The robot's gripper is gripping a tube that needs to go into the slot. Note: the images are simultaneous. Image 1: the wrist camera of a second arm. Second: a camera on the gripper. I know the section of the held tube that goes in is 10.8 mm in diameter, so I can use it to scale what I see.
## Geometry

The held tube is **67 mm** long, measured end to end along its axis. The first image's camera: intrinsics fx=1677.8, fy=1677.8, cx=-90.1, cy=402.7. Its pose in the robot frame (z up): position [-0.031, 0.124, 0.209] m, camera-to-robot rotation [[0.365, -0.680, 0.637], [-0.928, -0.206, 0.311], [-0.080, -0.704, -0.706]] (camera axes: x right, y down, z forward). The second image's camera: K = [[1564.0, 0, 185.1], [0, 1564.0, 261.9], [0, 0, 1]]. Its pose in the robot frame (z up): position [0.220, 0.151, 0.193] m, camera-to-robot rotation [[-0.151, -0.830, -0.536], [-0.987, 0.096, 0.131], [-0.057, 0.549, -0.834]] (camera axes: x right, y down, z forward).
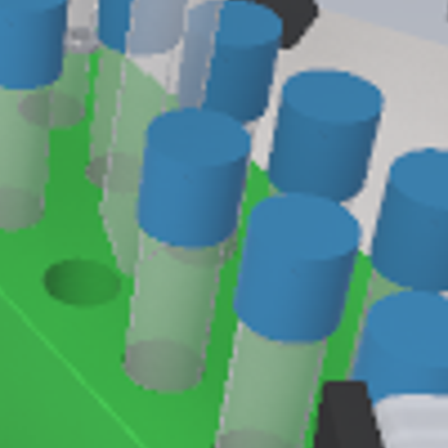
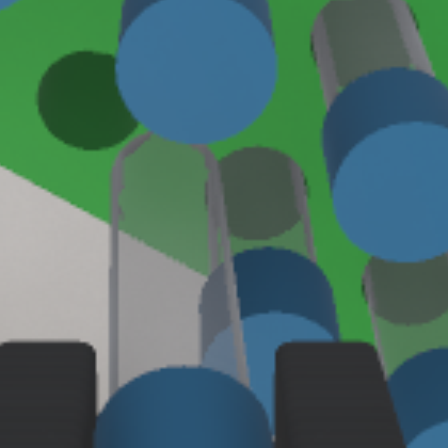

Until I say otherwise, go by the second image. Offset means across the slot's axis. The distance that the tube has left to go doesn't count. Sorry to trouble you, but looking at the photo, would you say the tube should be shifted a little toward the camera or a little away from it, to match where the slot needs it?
toward
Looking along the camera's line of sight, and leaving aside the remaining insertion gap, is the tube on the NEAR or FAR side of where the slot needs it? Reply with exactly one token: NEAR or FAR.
FAR
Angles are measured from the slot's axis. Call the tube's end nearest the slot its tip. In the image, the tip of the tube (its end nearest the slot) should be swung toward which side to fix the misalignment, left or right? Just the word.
right
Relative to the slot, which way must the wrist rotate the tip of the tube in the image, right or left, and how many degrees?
Right, 2 degrees
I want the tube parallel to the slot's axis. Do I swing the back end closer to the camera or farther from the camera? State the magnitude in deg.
0°
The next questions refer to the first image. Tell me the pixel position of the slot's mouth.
(81, 282)
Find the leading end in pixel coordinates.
(129, 269)
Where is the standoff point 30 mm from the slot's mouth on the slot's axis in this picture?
(100, 106)
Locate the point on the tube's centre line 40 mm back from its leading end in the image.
(174, 20)
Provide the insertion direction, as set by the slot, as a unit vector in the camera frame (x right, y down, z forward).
[-0.02, 0.74, 0.67]
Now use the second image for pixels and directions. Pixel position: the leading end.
(163, 140)
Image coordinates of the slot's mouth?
(90, 101)
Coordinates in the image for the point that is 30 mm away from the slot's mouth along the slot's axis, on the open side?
(72, 227)
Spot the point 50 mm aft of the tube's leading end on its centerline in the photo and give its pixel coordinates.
(180, 406)
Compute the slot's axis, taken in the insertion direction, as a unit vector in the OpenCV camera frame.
[0.00, -0.47, 0.88]
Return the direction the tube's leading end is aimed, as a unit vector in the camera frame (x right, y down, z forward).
[-0.04, -0.47, 0.88]
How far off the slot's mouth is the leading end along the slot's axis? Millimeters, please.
6.5 mm
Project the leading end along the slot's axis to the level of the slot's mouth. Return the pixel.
(163, 115)
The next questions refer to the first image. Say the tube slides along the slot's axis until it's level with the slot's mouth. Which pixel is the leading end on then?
(125, 305)
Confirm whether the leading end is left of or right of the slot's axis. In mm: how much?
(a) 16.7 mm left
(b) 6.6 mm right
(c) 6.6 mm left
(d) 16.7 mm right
b
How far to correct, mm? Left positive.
6.6 mm
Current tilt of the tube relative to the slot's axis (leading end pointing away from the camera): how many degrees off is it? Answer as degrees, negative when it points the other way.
1
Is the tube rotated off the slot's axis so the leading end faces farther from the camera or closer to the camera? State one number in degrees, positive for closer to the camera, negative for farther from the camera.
-1
